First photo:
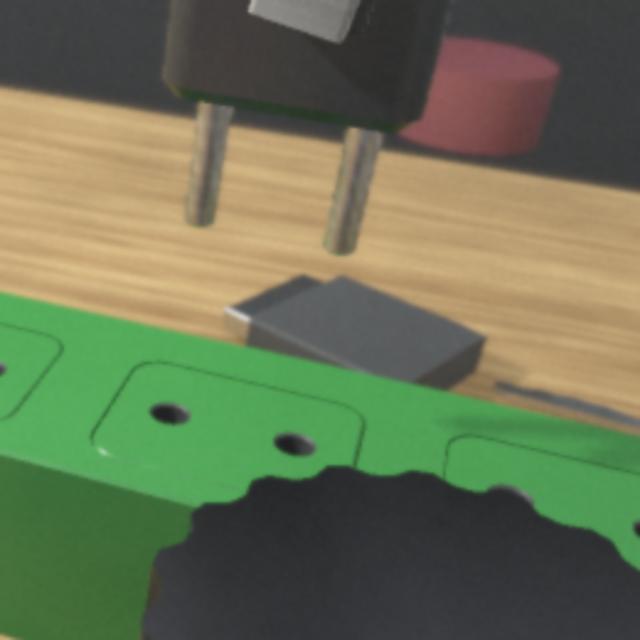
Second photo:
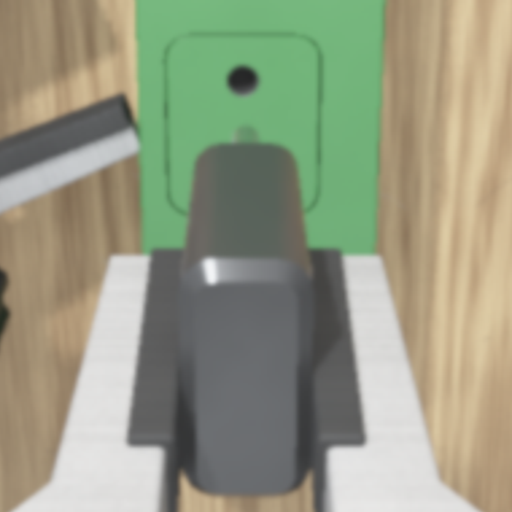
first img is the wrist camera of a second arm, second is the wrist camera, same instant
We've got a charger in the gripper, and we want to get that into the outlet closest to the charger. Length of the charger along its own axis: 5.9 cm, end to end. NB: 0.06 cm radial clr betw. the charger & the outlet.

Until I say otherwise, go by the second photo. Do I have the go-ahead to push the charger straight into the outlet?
Not yet. Move the charger 0.001 m left. Then guide it straight in.
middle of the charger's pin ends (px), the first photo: (267, 236)
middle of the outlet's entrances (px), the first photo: (231, 428)
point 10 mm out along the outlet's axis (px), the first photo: (242, 371)
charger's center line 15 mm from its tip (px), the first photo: (287, 126)
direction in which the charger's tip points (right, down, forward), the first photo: [-0.06, 0.84, 0.54]
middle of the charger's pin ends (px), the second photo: (245, 190)
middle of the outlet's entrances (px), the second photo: (243, 127)
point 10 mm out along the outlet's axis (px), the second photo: (242, 146)
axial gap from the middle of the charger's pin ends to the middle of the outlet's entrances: 0.031 m
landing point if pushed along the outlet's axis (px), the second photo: (246, 128)
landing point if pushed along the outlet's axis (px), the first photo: (232, 426)
